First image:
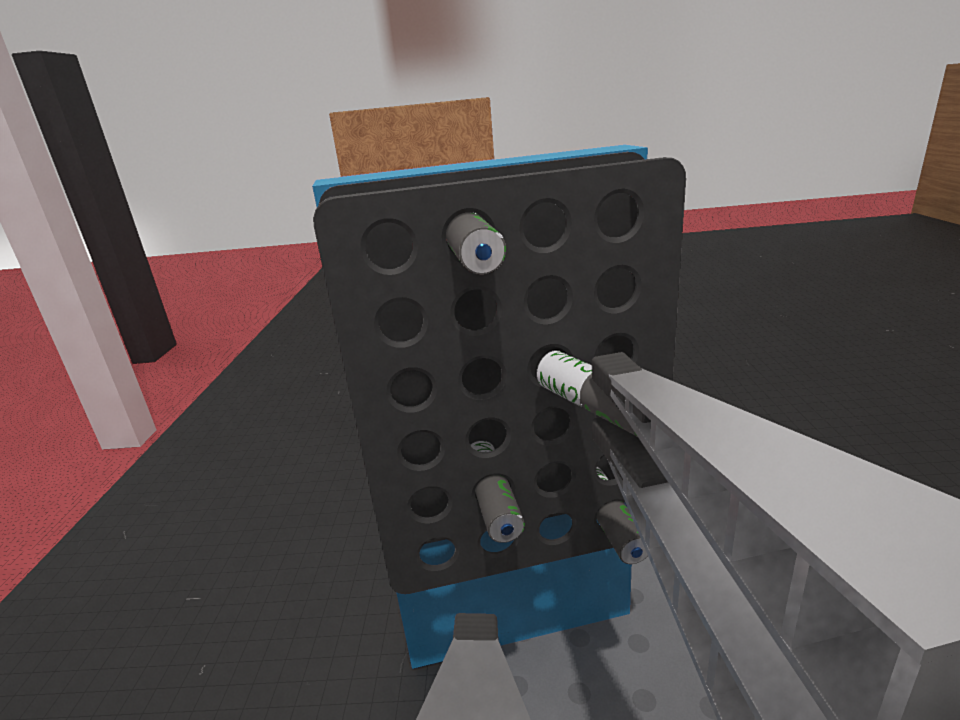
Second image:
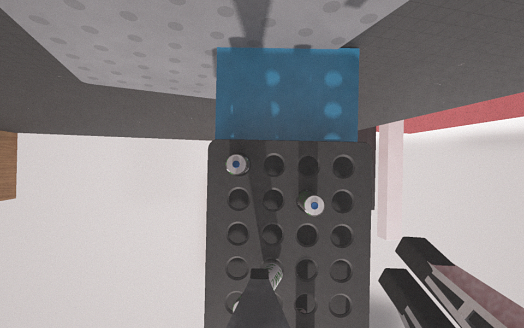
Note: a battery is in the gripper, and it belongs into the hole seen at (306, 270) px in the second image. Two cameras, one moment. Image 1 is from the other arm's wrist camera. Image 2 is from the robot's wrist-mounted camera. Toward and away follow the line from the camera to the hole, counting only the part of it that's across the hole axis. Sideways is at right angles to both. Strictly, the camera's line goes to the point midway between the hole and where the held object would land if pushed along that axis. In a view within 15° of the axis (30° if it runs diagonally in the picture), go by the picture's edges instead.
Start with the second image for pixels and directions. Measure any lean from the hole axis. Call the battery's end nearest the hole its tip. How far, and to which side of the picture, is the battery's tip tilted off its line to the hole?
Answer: 21° to the right
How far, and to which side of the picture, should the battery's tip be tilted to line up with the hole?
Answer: 21° to the left
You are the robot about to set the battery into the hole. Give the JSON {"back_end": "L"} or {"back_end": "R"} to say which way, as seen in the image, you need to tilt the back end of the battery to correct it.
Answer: {"back_end": "R"}
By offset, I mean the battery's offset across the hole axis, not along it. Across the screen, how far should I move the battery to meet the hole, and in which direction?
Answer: 24.5 mm to the right
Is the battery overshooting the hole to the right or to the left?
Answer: left
